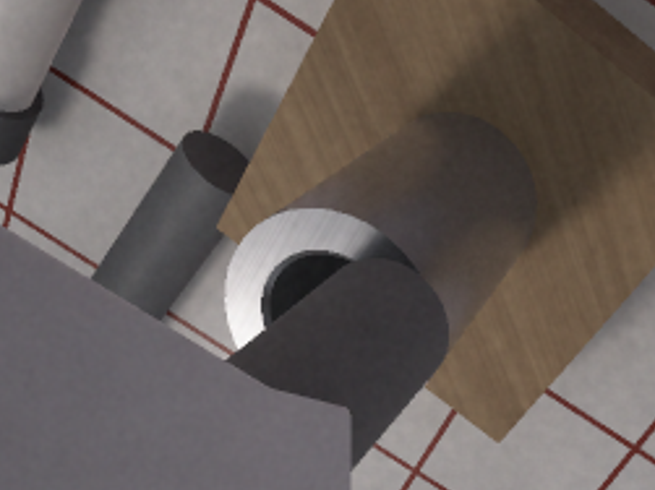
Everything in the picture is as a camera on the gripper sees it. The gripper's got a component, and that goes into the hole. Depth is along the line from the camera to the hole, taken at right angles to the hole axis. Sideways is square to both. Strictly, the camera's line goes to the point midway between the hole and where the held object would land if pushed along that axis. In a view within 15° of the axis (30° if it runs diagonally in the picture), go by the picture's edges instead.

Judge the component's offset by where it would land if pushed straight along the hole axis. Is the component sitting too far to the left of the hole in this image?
No

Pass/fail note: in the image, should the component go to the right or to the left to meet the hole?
To the left

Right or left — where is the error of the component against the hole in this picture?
Right

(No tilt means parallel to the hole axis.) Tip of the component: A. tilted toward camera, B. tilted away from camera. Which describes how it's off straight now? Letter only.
A

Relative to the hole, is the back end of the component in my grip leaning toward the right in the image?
No

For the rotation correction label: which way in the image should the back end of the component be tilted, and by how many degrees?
Right, 2°

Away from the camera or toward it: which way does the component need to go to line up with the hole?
away
